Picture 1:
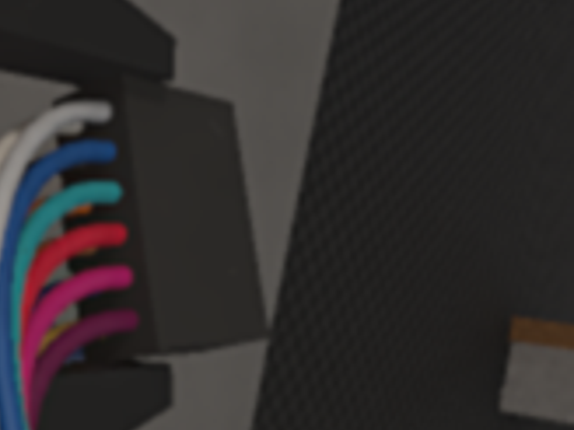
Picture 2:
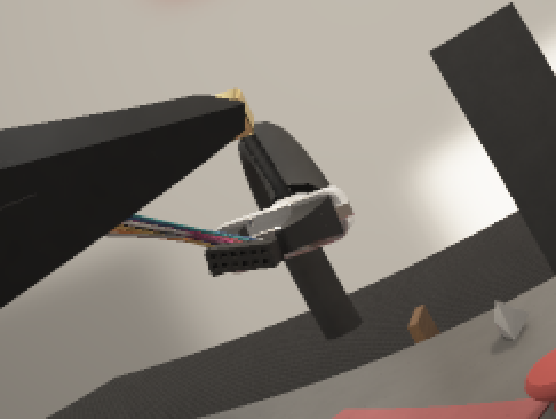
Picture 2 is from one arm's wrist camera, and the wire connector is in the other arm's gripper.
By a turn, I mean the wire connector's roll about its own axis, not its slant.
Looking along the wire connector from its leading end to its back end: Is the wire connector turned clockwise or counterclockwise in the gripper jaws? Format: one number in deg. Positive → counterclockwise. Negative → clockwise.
-11.3
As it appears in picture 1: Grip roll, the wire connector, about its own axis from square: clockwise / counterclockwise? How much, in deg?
11.3° counterclockwise
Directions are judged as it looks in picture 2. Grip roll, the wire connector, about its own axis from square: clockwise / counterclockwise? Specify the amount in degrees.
11.3° clockwise
